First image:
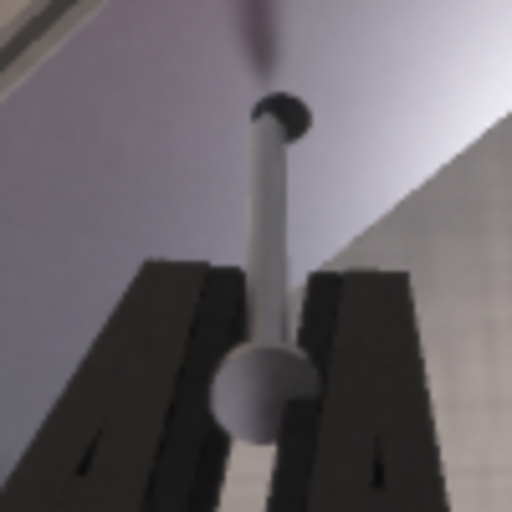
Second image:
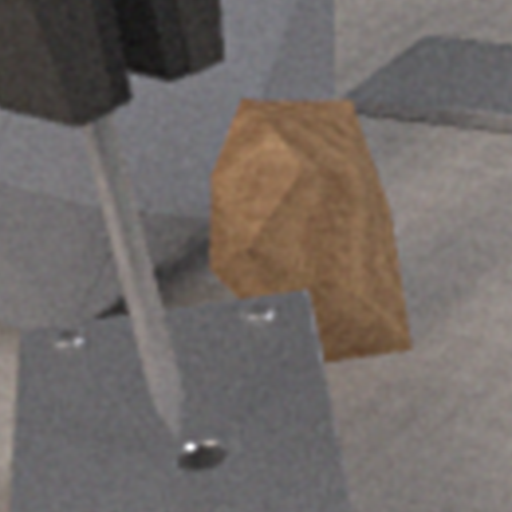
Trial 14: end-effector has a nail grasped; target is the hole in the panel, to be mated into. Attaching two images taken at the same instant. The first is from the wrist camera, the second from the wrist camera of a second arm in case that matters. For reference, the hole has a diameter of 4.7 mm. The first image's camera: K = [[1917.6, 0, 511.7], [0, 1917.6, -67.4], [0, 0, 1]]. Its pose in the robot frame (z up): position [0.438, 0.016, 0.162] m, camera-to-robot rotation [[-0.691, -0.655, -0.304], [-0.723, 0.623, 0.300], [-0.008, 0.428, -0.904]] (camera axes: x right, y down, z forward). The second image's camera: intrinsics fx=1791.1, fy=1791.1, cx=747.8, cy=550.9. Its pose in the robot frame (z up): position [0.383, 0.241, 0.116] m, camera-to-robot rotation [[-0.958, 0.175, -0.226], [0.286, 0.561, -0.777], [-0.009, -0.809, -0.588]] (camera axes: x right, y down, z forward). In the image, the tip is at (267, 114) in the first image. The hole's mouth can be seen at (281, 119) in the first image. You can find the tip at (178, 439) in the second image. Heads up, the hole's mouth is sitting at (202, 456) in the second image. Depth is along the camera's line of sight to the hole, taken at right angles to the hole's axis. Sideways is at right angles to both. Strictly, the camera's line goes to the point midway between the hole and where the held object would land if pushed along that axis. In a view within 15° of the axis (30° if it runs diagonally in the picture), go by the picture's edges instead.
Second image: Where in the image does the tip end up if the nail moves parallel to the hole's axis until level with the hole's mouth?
(182, 456)
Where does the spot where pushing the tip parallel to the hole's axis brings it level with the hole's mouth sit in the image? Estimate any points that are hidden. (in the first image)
(269, 102)
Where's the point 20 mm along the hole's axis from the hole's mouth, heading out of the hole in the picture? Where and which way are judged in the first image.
(250, 258)
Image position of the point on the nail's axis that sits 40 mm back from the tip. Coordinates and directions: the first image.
(266, 339)
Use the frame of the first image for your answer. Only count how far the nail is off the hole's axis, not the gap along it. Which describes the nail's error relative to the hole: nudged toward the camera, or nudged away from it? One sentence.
It's nudged toward the camera.
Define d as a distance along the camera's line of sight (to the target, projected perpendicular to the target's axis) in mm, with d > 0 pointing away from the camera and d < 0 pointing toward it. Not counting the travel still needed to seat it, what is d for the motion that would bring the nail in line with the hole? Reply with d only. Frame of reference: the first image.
1
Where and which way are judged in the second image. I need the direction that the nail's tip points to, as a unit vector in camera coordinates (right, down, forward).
[0.11, 0.90, 0.42]
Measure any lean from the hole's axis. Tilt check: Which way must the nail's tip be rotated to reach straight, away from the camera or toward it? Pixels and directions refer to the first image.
The tip must be rotated 11.7° toward the camera.
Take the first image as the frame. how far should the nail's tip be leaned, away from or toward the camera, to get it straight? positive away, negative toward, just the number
-11.7°
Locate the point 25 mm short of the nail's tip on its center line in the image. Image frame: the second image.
(111, 177)
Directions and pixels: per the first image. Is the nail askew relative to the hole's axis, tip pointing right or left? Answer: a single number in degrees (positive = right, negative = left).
-4.7
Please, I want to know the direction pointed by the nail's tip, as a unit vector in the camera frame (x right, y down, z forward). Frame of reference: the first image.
[-0.12, -0.26, 0.96]
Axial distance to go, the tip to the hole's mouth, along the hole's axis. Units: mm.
2 mm
